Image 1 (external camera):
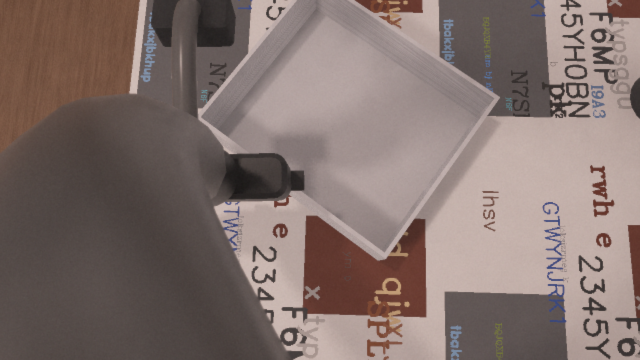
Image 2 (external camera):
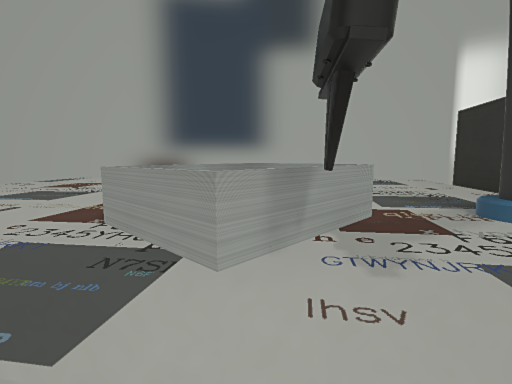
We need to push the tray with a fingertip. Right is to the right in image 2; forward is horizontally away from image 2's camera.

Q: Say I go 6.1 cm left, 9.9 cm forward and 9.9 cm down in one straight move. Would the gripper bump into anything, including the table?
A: Yes.
